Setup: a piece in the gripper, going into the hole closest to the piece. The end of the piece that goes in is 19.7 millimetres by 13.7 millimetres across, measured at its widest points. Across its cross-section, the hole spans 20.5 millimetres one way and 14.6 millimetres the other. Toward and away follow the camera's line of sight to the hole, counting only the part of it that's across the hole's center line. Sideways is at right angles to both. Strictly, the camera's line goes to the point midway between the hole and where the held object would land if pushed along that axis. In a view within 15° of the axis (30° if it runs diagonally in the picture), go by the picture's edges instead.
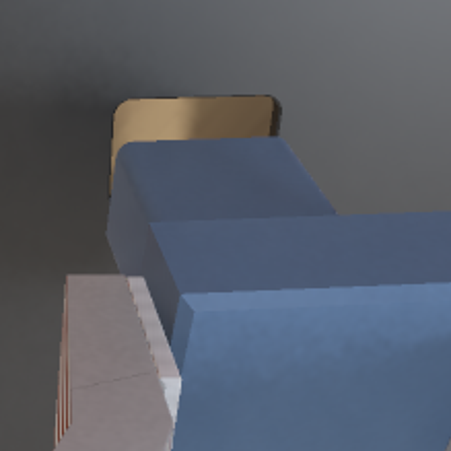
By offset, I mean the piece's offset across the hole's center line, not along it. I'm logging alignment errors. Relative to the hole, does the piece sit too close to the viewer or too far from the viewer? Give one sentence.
It sits too close to the viewer.
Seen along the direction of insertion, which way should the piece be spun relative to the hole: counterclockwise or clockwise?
It should be spun counterclockwise.
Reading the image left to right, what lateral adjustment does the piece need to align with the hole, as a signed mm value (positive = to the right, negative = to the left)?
+1.9 mm
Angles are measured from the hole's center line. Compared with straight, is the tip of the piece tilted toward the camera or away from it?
The tip is tilted 10° toward the camera.
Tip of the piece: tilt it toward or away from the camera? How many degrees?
Away, 10°
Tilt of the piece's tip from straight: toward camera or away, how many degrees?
Toward, 10°
